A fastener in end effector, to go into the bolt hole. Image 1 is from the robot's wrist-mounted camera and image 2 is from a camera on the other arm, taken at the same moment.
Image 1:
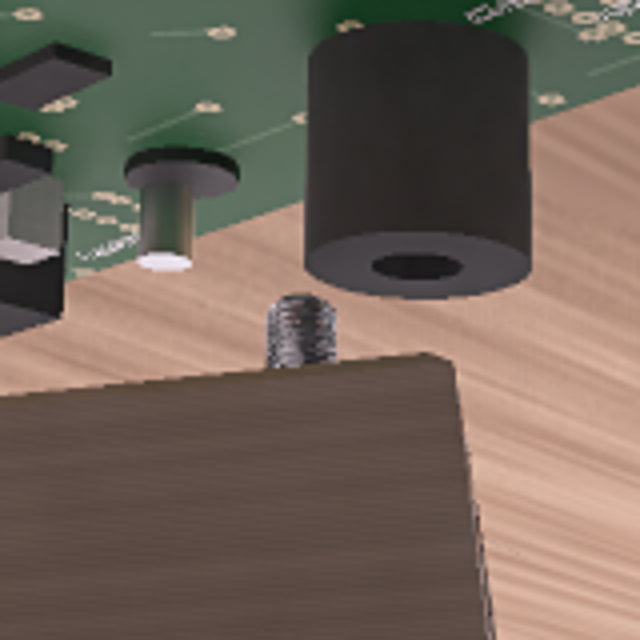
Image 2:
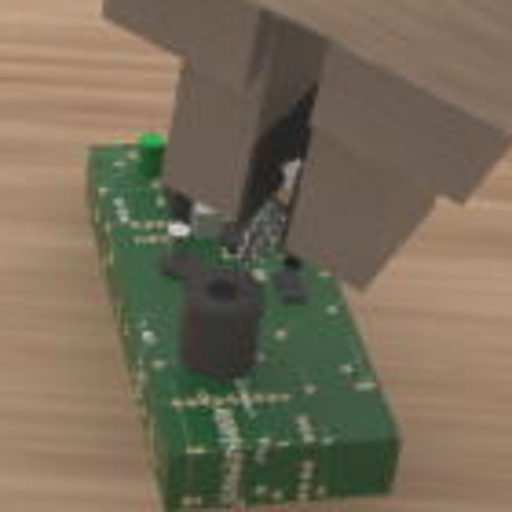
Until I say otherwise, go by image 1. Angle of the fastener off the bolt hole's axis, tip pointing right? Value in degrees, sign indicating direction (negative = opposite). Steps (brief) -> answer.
Tip at (301, 314)
10 mm back along its center line: (300, 460)
If it were straight, that would be at (298, 489)
The difference has a component of 3.1 px right
At about 18.64 px/mm, that's 3.1 / 18.64 = 0.2 mm
Its back end leans asin(0.2 / 10) = 1° that way, so its tip points left
Final answer: -1
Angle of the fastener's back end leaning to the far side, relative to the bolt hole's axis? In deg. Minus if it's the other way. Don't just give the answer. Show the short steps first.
If it were straight, the fastener would be seen about 74° from end-on
It's seen about 51° from end-on
Its back end leans 74 - 51 = 23° to the near side, so its tip points to the far side
Final answer: -23
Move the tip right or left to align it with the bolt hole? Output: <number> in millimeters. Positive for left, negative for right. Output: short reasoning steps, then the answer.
Tip at (301, 314), bolt hole at (417, 266)
Gap along the axis ≈ 3.0 mm
Pushed straight in, it lands at (302, 263)
Its miss has a component of 114.4 px left
Scale that way ≈ 17.92 px/mm
Offset = 114.4 / 17.92 = 6.4 mm
Final answer: -6.4
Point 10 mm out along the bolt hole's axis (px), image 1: (416, 440)
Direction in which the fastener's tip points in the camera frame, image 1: [0.11, -0.72, 0.68]
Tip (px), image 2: (250, 256)
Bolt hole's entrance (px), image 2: (223, 290)
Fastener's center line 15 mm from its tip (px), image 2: (289, 195)
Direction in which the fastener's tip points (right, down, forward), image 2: [-0.38, 0.53, 0.76]
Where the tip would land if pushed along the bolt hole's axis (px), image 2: (248, 272)
